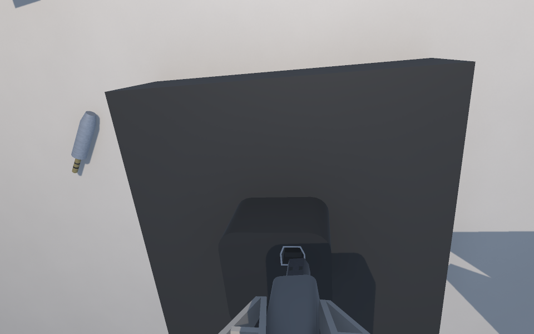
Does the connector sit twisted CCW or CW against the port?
It sits twisted 6° CCW.
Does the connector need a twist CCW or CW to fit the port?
It needs a 6° twist CW.
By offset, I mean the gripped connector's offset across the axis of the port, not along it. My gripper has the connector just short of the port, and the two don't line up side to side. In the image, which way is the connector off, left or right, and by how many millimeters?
Right, 2.6 mm
